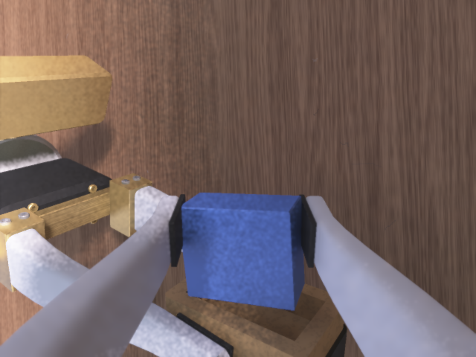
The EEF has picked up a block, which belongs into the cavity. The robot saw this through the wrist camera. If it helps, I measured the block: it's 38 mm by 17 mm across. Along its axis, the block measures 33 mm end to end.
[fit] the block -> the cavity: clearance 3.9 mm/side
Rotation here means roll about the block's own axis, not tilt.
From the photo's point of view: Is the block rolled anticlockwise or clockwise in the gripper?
Clockwise

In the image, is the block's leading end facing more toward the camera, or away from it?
Away
